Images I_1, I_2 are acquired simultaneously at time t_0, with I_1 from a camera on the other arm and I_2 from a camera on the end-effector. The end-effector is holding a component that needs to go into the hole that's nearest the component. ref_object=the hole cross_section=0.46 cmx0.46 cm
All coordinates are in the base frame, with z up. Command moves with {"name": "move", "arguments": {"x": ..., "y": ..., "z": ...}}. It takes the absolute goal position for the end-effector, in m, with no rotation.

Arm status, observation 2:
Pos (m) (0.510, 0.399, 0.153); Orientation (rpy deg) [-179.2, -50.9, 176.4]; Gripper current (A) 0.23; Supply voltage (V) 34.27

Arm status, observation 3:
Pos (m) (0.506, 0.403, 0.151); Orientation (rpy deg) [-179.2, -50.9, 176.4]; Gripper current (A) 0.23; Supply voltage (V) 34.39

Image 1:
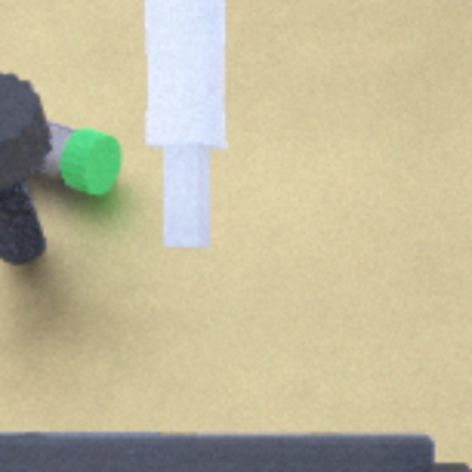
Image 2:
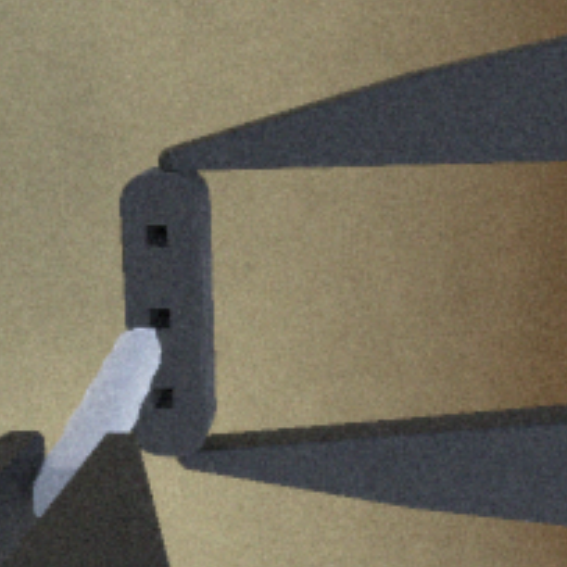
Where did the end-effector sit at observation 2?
(0.510, 0.399, 0.153)
